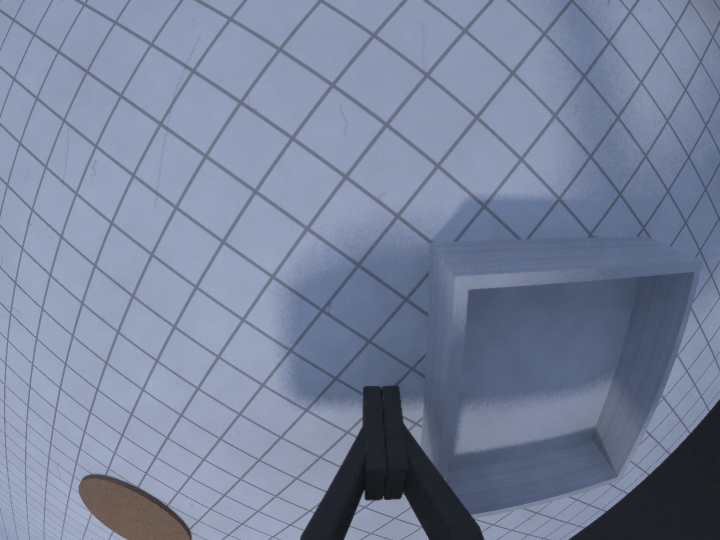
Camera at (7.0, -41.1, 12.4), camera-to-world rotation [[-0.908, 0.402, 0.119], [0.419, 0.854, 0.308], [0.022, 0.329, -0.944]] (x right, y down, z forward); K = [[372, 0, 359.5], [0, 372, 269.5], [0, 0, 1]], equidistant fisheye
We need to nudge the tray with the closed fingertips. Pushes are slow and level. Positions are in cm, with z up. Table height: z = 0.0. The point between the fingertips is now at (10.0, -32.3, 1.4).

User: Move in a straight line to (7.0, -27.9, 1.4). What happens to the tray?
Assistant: It slides, and turns counterclockwise by about 20° (seen from above).

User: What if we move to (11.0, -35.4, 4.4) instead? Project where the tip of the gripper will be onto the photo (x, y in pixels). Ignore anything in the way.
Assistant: (309, 408)
